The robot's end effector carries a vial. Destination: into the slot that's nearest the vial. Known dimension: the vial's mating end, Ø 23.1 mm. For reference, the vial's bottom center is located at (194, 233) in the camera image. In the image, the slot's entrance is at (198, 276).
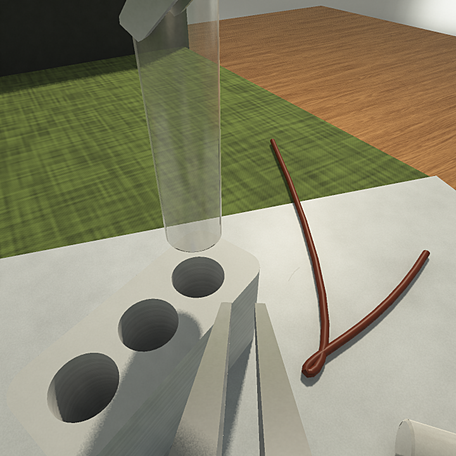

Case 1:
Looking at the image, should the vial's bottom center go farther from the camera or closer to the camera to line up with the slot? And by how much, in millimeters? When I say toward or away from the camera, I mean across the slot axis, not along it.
0 mm
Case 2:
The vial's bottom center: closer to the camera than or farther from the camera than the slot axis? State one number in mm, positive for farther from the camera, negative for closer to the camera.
0
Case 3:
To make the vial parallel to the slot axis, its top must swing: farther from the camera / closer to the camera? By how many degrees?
0 deg
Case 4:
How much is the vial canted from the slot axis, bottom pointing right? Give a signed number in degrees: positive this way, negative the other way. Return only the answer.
0
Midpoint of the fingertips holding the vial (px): (152, 18)
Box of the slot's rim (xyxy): [171, 256, 224, 297]
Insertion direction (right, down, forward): [0.01, 0.74, 0.67]
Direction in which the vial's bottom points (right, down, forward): [0.00, 0.74, 0.67]
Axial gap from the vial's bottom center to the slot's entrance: 27 mm
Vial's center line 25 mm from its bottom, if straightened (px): (189, 183)
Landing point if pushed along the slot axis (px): (198, 275)
